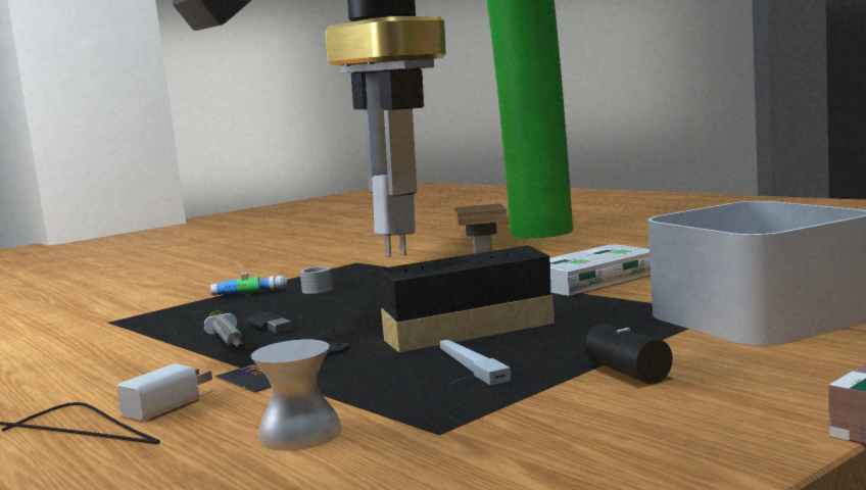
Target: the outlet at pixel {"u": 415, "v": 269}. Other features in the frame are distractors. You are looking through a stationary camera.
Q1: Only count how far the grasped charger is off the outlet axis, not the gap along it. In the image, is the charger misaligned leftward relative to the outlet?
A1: Yes

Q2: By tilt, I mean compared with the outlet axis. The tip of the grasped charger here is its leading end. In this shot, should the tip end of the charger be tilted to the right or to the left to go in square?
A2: It should be tilted to the right.

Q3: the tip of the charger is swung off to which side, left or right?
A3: left

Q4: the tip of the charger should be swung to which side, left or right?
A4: right

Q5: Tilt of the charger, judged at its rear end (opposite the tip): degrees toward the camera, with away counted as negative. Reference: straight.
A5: -10°
